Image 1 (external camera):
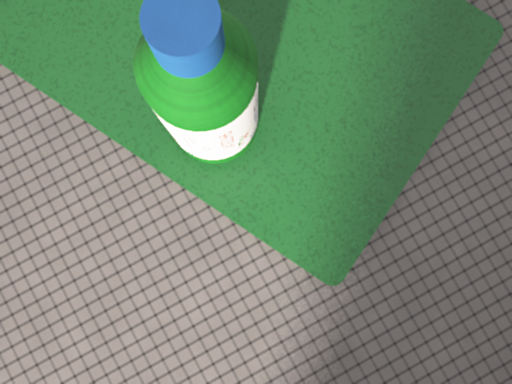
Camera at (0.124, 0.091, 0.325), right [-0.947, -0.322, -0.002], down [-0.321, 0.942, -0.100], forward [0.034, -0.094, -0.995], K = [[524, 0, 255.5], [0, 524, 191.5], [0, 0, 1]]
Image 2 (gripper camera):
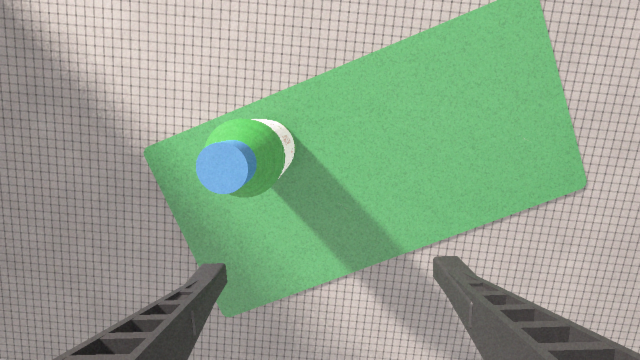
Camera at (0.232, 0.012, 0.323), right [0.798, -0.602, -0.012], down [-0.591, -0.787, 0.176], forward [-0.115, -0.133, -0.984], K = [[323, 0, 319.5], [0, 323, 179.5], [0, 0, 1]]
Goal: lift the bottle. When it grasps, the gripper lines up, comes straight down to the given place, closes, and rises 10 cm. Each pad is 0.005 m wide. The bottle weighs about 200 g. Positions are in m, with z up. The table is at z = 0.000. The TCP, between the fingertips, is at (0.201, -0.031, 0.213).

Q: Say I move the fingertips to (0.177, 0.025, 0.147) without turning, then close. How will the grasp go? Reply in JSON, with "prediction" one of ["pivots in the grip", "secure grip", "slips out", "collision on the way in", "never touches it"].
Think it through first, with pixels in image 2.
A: Open fingertips: (163, 165) and (298, 160)
Their height above the table: 0.147 m
Way in: clear.
The fingers overlap it by 0.006 m from their tips.
Width at the pads: 0.027 m
Once gripped, the pads press on it head-on.
Weight: about 200 g
Center of mass: (255, 153), 0.002 m horizontally from the middle of where it's gripped
The pads can hold that.
Answer: {"prediction": "secure grip"}
